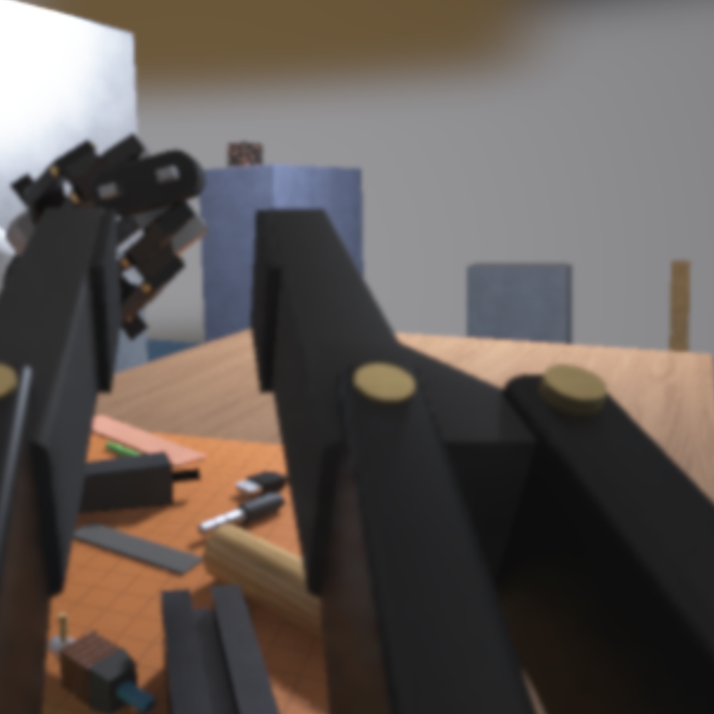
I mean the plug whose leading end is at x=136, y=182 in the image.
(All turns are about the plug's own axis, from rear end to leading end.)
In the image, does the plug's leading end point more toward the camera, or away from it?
toward

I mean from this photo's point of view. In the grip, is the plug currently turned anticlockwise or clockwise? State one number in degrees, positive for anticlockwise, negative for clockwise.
-22
